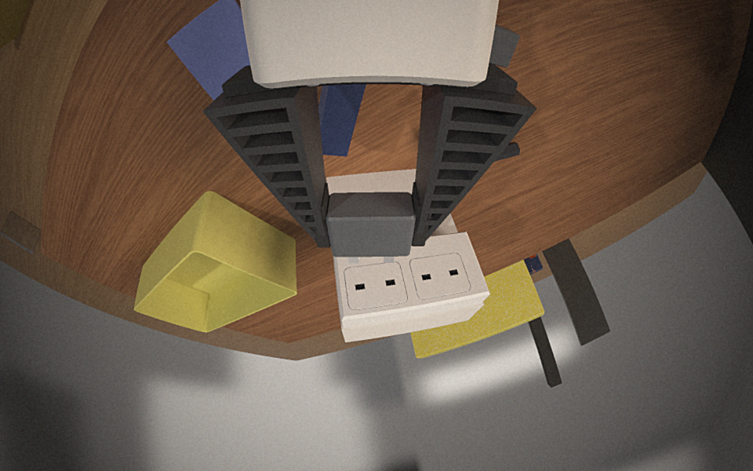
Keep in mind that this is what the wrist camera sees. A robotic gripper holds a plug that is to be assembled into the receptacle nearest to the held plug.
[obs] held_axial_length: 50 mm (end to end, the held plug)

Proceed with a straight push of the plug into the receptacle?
Not yet. Swing the plug's rear end 6 deg to the near side, pivoting on its tip. Twist it 9 deg counterclockwise, as seen from its rear end. Shift the plug 3.5 mm right and 4.2 mm to the near side. Then guide it straight in.
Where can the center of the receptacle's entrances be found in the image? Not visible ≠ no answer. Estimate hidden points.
(375, 284)
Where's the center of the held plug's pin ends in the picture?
(371, 261)
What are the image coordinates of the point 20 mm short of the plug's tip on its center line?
(371, 241)
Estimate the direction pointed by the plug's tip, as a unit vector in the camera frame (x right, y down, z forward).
[-0.01, 0.65, 0.76]
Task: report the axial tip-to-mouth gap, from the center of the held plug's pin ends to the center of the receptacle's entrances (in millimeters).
26.8 mm
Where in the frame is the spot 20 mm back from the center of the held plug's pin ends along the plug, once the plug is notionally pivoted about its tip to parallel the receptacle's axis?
(371, 244)
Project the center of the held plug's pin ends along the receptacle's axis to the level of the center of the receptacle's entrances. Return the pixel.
(370, 279)
